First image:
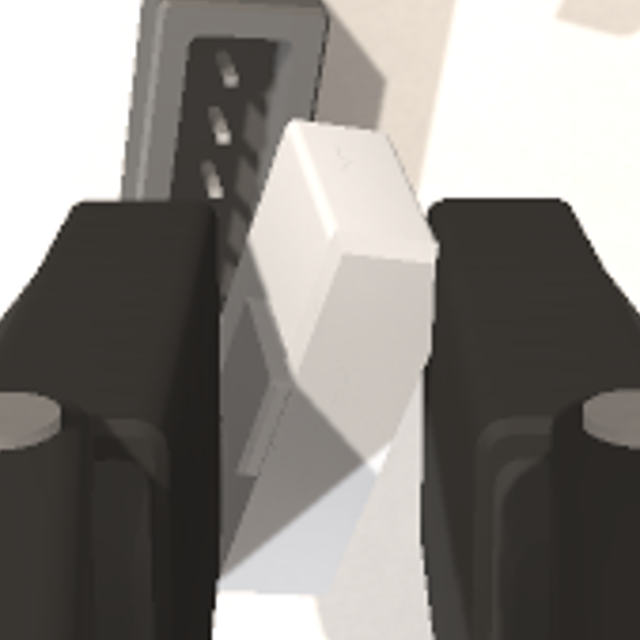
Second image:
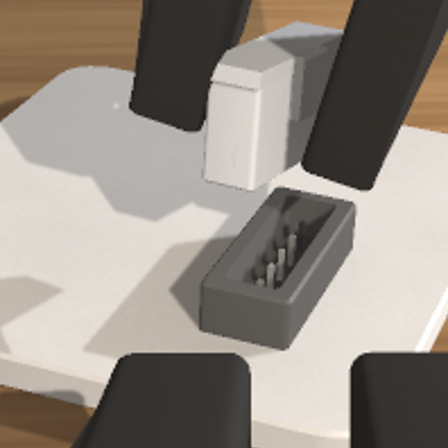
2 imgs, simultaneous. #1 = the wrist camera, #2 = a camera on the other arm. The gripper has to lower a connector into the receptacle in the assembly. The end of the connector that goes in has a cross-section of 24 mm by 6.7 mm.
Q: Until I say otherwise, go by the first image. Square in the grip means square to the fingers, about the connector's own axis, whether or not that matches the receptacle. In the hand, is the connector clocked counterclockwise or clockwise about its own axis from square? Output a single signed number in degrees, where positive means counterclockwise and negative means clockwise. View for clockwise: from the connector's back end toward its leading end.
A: -18
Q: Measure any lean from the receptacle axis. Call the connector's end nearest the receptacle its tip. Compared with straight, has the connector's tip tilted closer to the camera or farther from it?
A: Closer to the camera.
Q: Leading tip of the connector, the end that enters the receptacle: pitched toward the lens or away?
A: Toward the lens
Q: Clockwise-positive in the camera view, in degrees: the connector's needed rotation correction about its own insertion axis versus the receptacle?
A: -7°
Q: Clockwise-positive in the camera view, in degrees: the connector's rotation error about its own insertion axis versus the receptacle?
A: 7°
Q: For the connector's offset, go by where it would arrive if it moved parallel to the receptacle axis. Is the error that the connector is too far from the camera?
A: Yes
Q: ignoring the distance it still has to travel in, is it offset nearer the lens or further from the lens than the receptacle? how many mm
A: further from the lens, 1 mm
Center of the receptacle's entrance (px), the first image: [219, 204]
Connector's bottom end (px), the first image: [283, 281]
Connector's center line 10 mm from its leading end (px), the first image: [317, 387]
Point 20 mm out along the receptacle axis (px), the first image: [276, 367]
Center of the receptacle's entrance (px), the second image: [282, 239]
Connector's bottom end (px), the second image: [270, 161]
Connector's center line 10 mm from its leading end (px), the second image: [277, 81]
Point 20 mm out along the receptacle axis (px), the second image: [294, 90]
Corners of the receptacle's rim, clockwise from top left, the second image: [286, 194], [337, 204], [278, 290], [222, 277]
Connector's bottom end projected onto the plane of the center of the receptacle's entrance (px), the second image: [265, 236]
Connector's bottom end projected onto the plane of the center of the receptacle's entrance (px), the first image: [253, 204]
